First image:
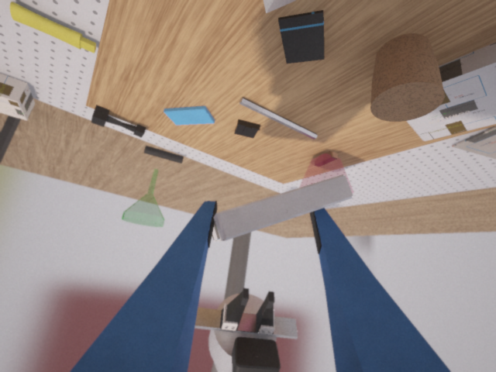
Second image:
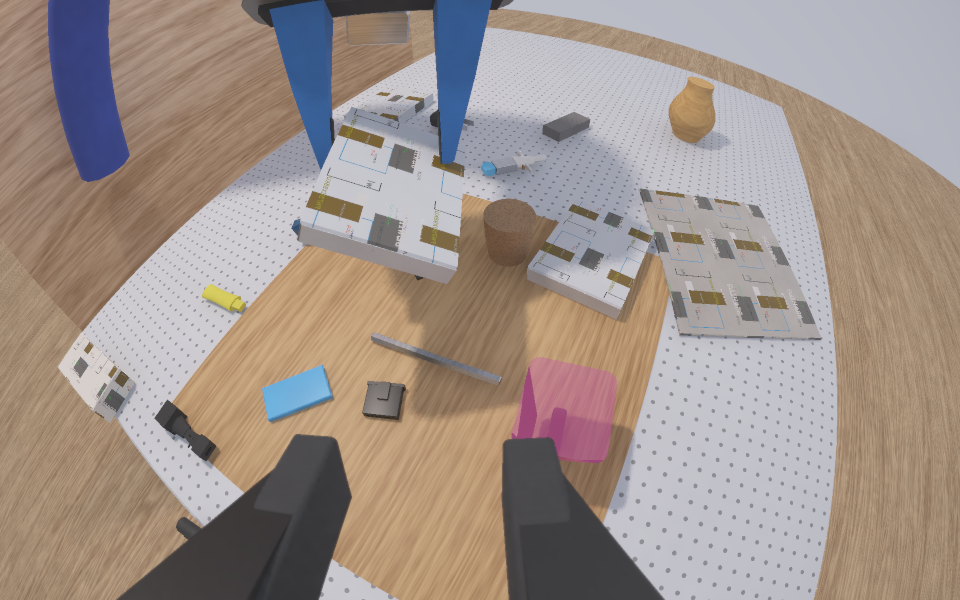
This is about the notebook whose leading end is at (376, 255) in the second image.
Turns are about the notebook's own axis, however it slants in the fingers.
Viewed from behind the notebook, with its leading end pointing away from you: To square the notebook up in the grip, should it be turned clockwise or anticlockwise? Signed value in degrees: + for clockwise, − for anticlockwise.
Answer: 22
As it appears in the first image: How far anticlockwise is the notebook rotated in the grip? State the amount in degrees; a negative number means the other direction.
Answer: 22
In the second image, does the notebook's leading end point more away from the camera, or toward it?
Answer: toward
